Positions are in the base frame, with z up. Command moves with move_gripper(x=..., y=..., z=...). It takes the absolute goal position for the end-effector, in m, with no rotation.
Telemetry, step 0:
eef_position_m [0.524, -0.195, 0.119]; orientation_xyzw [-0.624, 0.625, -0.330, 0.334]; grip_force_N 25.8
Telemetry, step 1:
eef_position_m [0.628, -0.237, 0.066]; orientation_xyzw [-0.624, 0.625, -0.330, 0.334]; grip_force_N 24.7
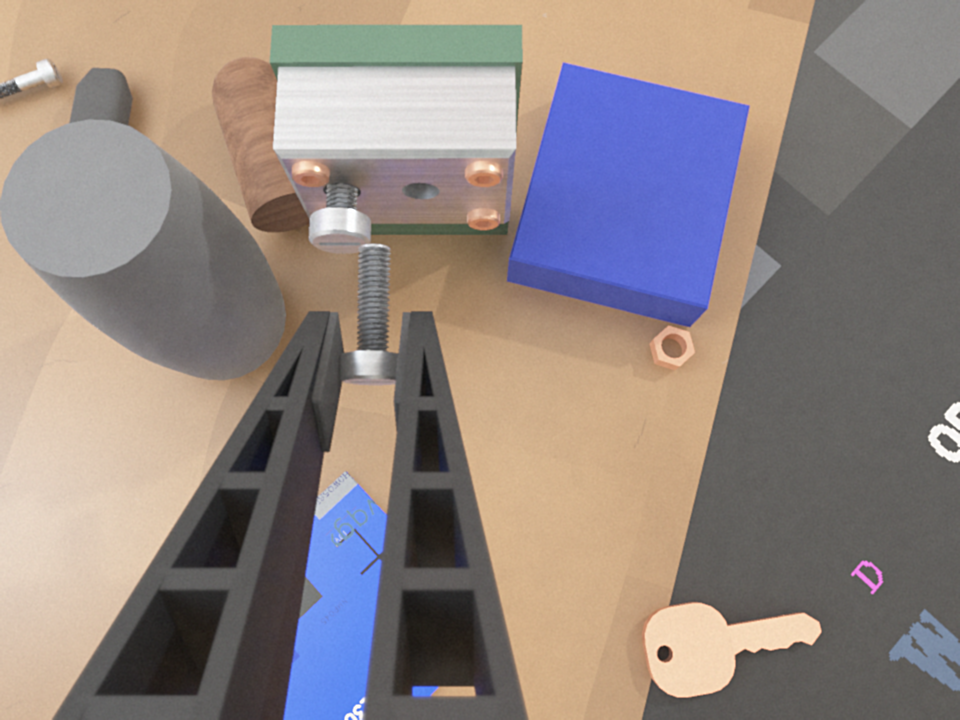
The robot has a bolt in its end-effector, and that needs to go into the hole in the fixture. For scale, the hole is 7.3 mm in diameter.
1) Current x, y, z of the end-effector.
[0.628, -0.237, 0.066]

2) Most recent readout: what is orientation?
[-0.624, 0.625, -0.330, 0.334]
